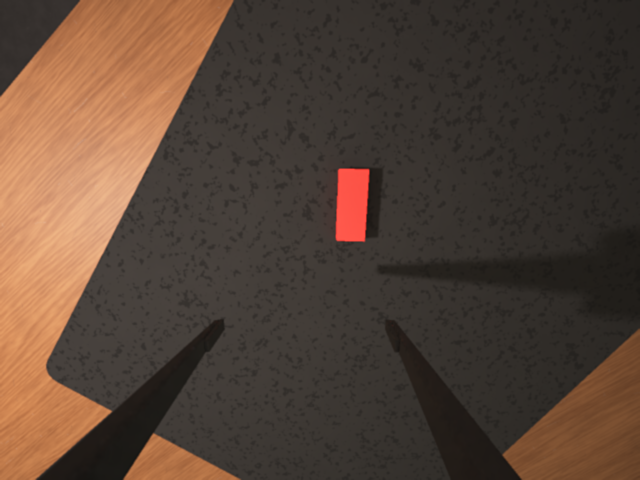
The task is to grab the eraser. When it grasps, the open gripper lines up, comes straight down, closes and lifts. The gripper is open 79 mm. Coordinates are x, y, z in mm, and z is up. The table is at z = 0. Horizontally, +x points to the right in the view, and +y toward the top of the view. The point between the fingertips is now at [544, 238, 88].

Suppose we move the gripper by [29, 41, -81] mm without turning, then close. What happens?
It's held firmly, and lifts cleanly.

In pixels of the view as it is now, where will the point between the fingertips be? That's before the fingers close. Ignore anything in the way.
[349, 219]

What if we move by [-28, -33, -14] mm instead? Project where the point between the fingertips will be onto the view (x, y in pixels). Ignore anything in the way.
[258, 362]

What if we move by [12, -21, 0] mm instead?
[327, 361]
